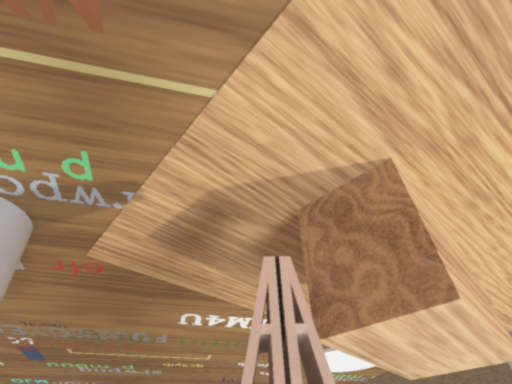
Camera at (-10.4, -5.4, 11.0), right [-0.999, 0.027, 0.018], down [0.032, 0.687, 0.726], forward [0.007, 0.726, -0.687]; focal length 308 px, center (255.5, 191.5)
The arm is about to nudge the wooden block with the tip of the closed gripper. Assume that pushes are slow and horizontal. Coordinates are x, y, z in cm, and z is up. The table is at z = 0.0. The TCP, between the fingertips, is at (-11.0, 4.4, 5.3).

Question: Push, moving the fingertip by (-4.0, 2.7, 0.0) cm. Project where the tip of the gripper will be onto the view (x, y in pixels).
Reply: (369, 295)

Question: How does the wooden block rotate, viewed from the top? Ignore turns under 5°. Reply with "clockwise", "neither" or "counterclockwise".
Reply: neither
